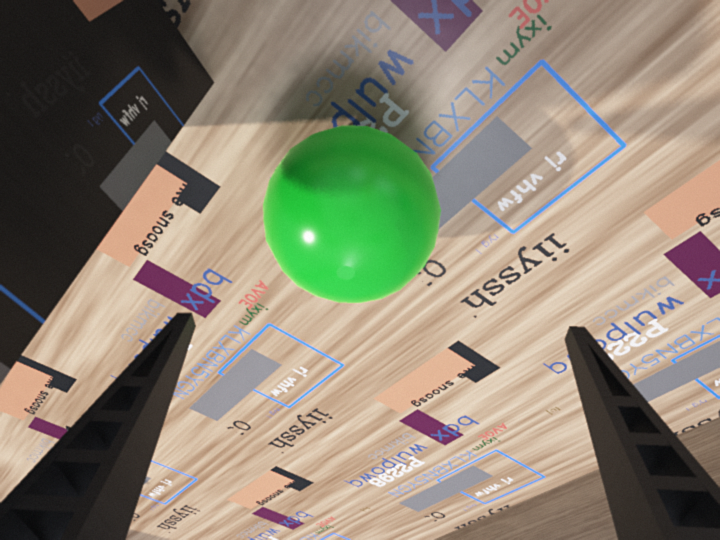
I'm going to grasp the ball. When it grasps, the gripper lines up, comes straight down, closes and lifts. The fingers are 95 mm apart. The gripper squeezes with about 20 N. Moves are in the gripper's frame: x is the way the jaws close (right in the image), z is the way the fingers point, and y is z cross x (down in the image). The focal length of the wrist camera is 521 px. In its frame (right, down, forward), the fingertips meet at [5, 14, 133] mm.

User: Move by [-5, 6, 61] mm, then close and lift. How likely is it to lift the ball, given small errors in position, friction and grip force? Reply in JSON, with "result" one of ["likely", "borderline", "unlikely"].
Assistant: {"result": "borderline"}
